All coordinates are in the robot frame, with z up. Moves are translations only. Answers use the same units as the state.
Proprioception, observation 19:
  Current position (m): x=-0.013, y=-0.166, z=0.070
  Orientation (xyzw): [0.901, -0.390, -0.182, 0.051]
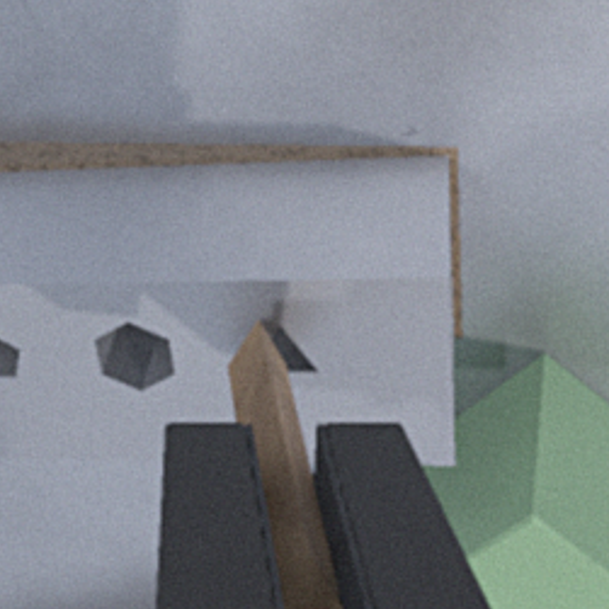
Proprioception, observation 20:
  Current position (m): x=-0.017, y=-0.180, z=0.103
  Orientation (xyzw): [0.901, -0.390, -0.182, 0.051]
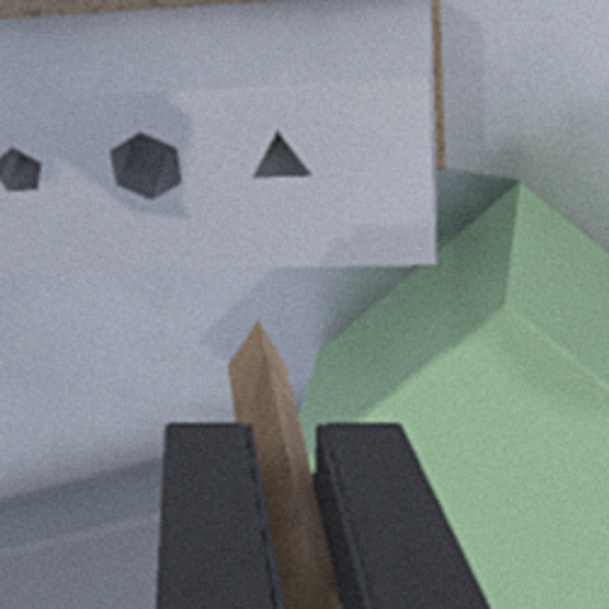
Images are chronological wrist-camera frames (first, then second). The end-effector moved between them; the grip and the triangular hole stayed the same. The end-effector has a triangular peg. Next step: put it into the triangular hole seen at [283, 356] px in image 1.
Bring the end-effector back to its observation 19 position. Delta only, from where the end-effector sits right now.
x=0.004, y=0.014, z=-0.033
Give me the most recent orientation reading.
[0.901, -0.390, -0.182, 0.051]
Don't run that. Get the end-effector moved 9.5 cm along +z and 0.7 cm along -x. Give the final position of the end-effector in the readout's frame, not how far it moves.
x=-0.024, y=-0.180, z=0.198
